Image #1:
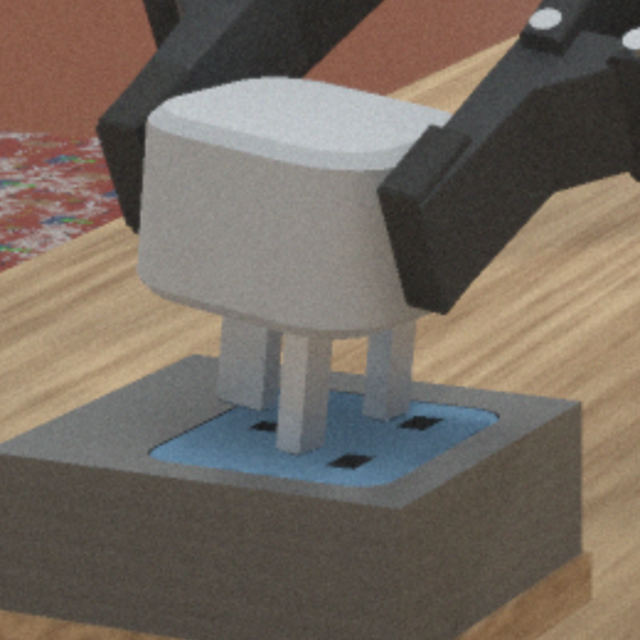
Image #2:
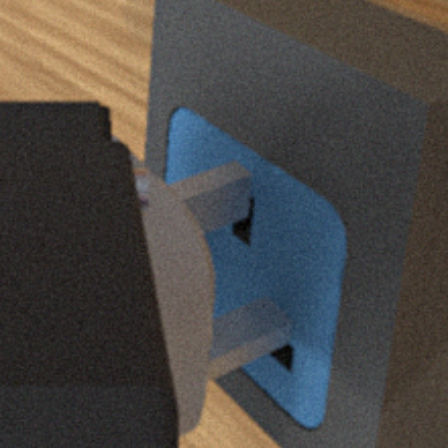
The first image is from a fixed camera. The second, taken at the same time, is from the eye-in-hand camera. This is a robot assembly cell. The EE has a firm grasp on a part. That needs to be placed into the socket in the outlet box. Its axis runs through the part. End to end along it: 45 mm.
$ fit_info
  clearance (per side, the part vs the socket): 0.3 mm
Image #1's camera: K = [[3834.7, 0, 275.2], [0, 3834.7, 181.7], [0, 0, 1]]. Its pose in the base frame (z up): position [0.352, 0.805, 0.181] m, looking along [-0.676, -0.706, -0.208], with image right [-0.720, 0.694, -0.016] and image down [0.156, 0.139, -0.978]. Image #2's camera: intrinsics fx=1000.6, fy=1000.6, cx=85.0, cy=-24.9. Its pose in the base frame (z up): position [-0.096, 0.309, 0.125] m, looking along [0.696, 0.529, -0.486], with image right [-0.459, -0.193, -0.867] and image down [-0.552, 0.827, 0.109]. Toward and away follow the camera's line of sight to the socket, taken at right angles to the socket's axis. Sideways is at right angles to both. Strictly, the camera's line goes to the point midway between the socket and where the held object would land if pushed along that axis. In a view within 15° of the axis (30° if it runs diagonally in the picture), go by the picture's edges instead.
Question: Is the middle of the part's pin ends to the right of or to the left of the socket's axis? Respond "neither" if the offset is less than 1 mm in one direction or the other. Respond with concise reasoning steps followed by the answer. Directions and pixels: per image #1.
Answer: Leading end at (288, 416), socket at (326, 434)
Gap along the axis ≈ 1.5 mm
Pushed straight in, it lands at (288, 426)
Its miss has a component of 37.6 px left
Scale that way ≈ 6.95 px/mm
Offset = 37.6 / 6.95 = 5.4 mm
Answer: Left

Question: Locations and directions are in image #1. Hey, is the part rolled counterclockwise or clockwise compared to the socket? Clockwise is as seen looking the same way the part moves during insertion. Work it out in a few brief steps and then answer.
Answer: Across its leading end, its midline runs from (224, 398) to (354, 436)
Matched to the socket, that would run from (219, 400) to (359, 433)
So it's rolled about 6° clockwise
Answer: Clockwise

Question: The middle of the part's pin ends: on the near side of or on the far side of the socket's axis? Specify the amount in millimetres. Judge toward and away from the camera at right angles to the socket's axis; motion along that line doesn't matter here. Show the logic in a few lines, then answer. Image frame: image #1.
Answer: Image #1: leading end at (288, 416), socket at (326, 434)
Image #2: leading end at (240, 226), socket at (238, 258)
Let g be the gap along the axis, d the offset away from image #1's camera, and s the offset to the right in image #1
s ≈ -5.4 mm
In image #1 it looks 2.6 mm out along the axis: 0.96 g + 0.27 d = 2.6
In image #2 it looks -1.8 mm out along the axis: 0.83 g - 0.55 d + 0.11 s = -1.8
Solving: g = 1.5 mm, d = 4.4 mm
Answer: Far side, 4.4 mm

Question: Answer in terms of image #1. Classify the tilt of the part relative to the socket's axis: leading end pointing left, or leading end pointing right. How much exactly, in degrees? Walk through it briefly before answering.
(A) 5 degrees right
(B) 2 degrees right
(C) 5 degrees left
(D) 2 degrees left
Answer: Leading end at (288, 416)
30 mm back along its center line: (304, 217)
If it were straight, that would be at (285, 214)
The difference has a component of 19.2 px right
At about 7.01 px/mm, that's 19.2 / 7.01 = 2.7 mm
Its back end leans asin(2.7 / 30) = 5° that way, so its leading end points left
Answer: C

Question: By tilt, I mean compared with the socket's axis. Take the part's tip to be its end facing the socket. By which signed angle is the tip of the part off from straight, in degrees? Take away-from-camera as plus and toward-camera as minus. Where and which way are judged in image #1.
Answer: +3°

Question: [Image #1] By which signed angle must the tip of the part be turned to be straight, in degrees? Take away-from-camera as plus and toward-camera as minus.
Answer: -3°
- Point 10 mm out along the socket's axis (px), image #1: (325, 366)
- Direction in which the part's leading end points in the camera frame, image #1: [-0.08, 0.96, 0.25]
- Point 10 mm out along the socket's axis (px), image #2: (188, 273)
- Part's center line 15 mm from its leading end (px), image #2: (160, 258)
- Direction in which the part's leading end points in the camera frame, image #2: [0.87, -0.21, 0.46]
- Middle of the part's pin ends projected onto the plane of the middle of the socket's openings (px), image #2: (247, 224)

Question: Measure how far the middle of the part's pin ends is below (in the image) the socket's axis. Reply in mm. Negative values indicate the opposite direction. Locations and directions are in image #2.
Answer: -4.5

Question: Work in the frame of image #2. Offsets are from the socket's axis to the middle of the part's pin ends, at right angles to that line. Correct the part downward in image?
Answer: Yes
